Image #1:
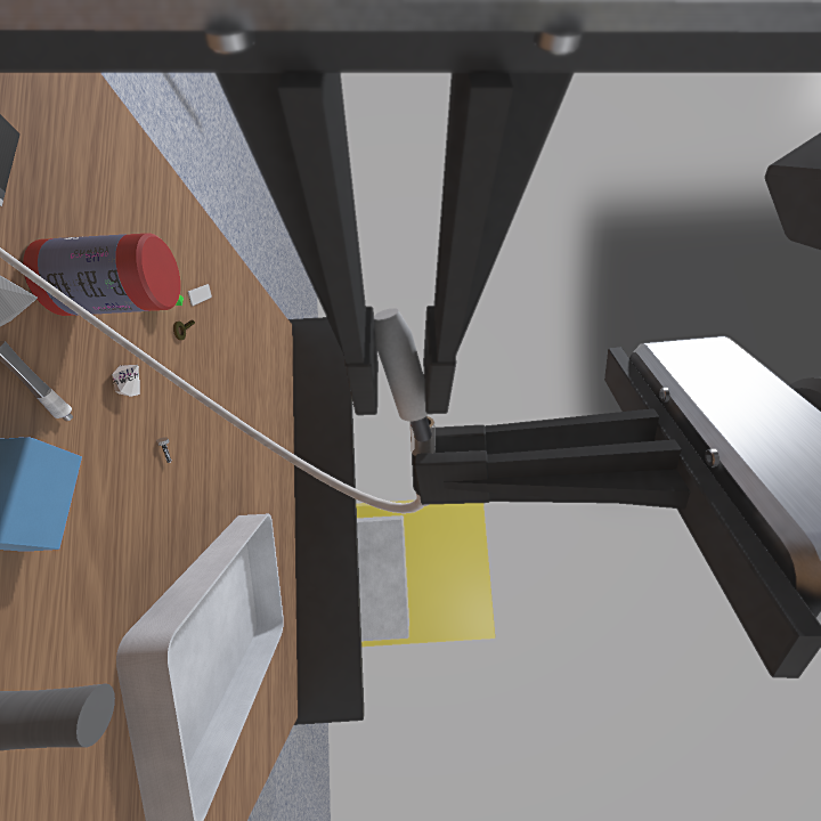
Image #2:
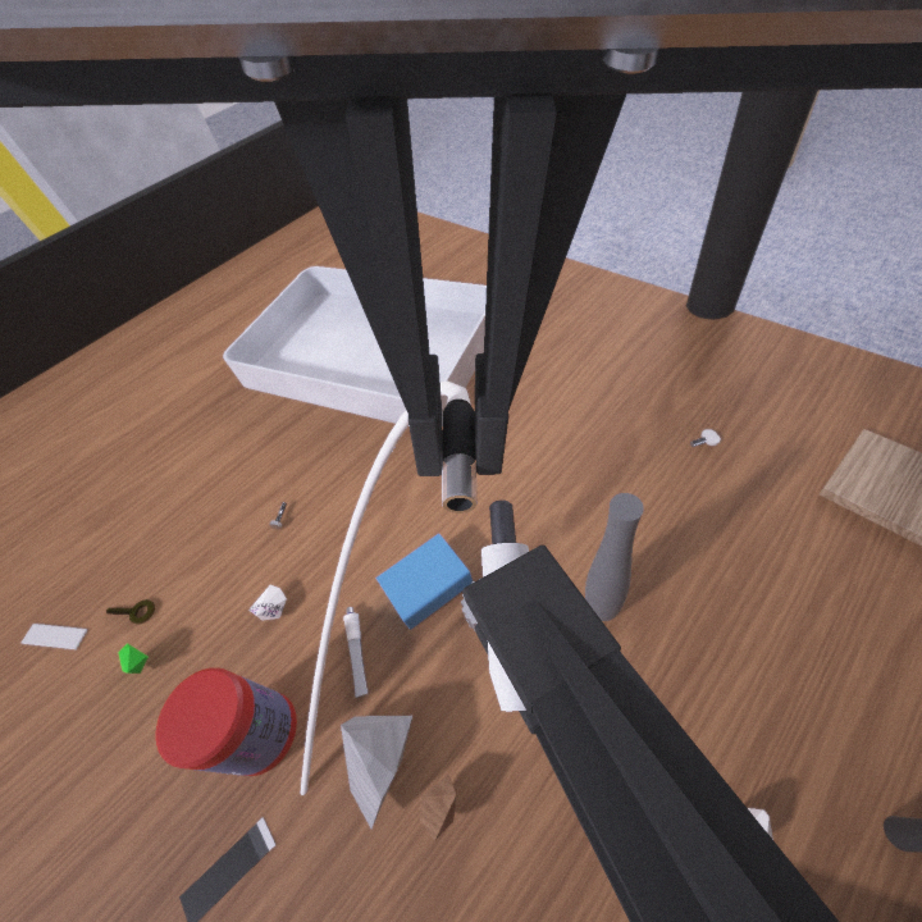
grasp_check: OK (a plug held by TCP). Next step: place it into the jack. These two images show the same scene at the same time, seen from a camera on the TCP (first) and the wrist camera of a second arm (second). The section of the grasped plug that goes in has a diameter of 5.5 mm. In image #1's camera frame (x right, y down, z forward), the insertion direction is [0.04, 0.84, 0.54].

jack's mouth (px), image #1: (422,422)
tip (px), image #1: (424,438)
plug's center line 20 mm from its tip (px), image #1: (408,386)
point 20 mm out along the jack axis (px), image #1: (420,370)
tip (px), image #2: (500,502)
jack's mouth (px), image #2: (459,504)
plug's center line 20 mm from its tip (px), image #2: (508,589)
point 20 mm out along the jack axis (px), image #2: (460,584)
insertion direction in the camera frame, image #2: [-0.01, -0.80, 0.60]
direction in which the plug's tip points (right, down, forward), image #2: [-0.05, -0.91, 0.42]
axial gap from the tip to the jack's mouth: 0.6 mm
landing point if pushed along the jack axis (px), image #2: (500,500)
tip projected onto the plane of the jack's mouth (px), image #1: (424,439)
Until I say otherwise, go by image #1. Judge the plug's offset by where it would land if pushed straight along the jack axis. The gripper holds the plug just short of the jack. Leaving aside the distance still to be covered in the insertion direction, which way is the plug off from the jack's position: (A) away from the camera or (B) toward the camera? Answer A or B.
B
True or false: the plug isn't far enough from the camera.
True
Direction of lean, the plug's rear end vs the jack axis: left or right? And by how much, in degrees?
left, 12.4°
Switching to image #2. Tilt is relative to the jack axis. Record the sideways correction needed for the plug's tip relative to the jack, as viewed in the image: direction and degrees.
Right, 1.6°
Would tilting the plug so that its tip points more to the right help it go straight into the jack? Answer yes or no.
yes
